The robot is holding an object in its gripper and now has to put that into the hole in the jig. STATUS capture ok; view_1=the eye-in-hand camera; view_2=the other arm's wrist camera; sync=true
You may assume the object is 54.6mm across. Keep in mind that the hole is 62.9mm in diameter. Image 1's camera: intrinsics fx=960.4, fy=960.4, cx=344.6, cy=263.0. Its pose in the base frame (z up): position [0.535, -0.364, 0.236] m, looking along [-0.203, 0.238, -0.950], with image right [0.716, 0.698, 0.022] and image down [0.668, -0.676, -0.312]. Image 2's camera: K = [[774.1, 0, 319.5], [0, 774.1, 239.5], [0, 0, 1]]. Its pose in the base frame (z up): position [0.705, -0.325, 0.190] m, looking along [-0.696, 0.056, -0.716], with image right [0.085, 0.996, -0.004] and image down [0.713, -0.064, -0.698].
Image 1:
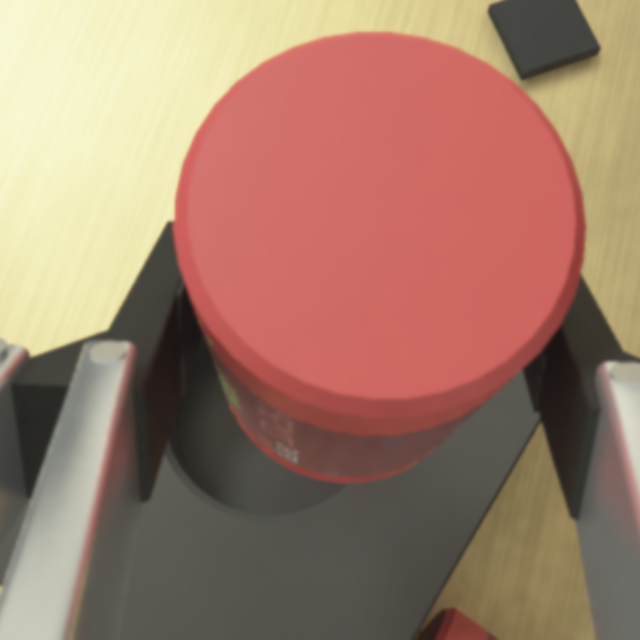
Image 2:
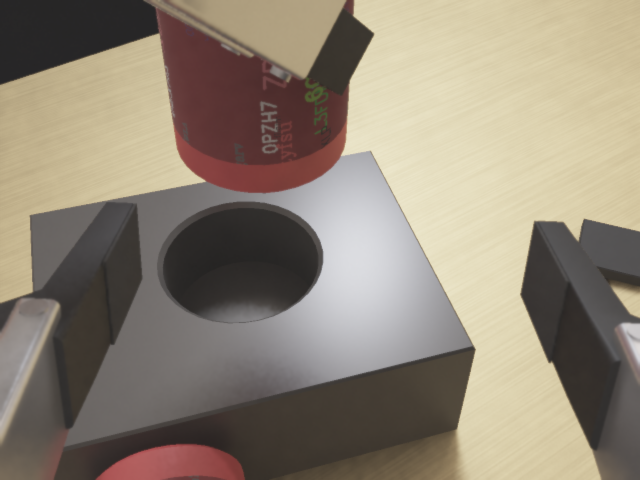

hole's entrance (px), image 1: [272, 401]
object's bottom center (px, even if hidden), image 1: [347, 354]
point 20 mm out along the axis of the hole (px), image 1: [268, 388]
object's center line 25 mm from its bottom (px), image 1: [354, 325]
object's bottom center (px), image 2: [261, 139]
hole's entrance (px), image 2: [240, 257]
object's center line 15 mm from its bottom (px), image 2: [260, 101]
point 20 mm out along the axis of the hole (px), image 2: [236, 222]
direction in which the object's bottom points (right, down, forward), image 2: [-0.02, 0.69, 0.73]
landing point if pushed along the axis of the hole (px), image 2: [272, 285]
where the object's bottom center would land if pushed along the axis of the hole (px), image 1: [341, 410]
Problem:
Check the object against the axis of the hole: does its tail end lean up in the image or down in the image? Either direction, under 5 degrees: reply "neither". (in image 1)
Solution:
neither
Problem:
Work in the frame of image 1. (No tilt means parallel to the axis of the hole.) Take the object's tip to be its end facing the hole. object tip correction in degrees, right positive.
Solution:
2
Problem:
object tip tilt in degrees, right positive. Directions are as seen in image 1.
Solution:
-2
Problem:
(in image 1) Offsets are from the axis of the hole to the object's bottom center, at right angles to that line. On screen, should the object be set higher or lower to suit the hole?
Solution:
higher
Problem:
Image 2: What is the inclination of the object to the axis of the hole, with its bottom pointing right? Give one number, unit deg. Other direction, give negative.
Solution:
-1
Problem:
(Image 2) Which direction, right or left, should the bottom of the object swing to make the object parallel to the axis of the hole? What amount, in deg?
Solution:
right, 1 degree
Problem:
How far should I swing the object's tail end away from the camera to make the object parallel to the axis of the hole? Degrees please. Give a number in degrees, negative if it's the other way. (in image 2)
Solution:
1
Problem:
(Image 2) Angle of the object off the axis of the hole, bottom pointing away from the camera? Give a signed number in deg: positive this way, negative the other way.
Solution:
1
